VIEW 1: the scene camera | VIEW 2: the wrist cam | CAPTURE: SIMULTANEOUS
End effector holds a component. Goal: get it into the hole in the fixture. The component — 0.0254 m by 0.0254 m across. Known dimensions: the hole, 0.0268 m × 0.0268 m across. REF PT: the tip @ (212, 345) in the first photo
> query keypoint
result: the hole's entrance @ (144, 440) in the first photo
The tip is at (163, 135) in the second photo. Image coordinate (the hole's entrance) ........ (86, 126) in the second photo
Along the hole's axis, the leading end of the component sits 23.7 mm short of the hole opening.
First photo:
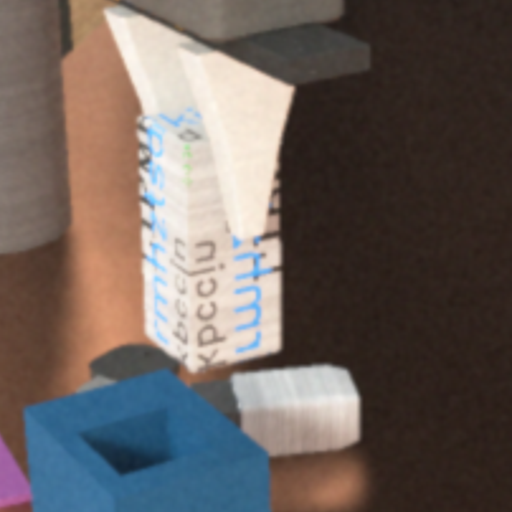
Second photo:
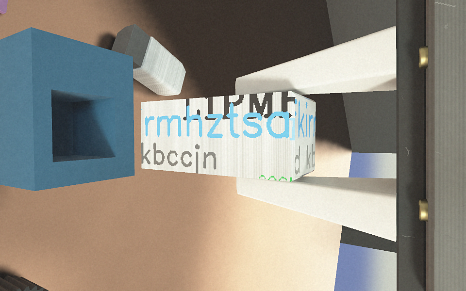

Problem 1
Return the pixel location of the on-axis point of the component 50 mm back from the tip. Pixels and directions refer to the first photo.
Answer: (208, 162)
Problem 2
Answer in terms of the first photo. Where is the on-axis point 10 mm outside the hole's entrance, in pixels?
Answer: (142, 405)
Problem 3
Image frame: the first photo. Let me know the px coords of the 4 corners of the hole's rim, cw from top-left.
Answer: (76, 432), (167, 406), (215, 447), (120, 476)
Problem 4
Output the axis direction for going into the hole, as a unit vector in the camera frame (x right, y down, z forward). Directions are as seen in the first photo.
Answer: [0.03, 0.93, 0.38]
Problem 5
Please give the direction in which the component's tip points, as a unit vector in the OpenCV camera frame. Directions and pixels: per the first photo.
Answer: [0.01, 0.92, 0.38]
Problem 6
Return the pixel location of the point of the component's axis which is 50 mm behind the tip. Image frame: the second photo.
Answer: (274, 136)
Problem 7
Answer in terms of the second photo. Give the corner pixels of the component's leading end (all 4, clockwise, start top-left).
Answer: (141, 104), (181, 109), (181, 160), (141, 165)
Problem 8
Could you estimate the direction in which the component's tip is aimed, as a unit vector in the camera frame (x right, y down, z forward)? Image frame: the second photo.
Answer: [-0.87, -0.02, 0.49]
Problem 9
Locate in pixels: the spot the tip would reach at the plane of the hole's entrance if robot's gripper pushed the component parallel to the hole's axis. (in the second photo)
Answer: (125, 135)
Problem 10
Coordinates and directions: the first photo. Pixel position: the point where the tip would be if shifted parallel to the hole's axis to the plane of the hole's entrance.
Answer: (216, 426)
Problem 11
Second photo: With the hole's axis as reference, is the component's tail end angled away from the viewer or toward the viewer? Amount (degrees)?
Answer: away, 1 degree
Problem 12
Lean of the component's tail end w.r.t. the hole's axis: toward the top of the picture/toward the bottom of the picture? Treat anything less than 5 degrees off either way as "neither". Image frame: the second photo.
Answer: neither
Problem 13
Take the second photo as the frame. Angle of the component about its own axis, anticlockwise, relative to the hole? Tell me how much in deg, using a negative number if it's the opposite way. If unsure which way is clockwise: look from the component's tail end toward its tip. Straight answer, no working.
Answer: 0
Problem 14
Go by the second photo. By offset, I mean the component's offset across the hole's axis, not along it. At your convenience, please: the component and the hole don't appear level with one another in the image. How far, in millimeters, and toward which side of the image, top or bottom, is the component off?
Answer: Toward the bottom, 4 mm
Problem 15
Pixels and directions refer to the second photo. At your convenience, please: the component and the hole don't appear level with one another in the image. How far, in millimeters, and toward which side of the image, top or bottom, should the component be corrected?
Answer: Toward the top, 4 mm
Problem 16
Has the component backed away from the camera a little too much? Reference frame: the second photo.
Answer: Yes
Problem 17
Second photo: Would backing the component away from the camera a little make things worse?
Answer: Yes
